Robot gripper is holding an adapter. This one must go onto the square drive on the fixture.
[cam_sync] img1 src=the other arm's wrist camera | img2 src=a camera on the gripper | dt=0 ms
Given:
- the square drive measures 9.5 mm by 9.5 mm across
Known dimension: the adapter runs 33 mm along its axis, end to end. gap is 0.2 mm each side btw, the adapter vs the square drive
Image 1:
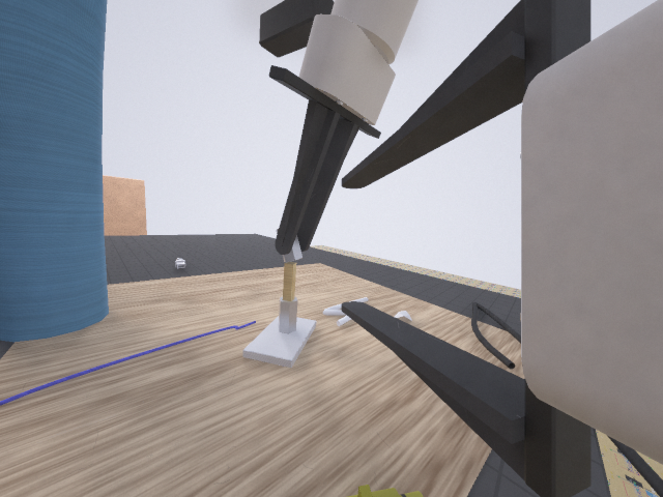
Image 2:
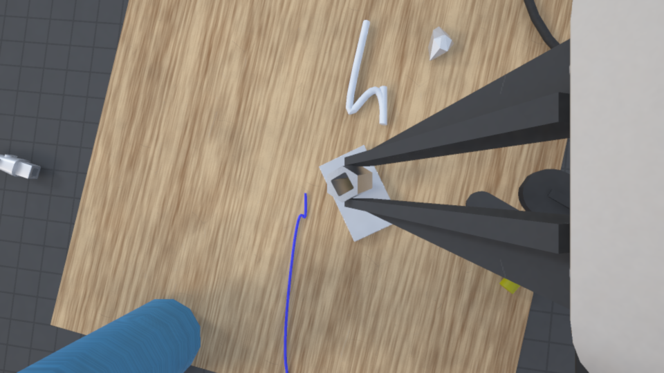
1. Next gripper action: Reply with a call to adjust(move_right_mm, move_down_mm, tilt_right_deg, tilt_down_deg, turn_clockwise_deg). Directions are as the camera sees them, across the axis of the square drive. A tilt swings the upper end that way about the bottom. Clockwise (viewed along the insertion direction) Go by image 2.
adjust(-2.5, 1.2, 18, -7, 3)
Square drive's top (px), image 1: (290, 262)
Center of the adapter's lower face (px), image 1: (293, 260)
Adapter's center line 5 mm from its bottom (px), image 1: (292, 255)
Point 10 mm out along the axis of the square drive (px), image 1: (291, 252)
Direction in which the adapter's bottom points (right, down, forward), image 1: [0.24, 0.97, 0.06]
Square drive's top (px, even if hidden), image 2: (355, 182)
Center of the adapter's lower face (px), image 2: (359, 180)
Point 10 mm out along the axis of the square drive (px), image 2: (355, 181)
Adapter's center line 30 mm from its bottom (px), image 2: (343, 183)
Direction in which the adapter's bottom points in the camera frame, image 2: [0.37, -0.09, 0.93]
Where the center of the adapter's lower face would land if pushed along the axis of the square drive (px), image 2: (359, 180)
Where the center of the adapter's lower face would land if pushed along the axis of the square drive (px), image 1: (293, 263)
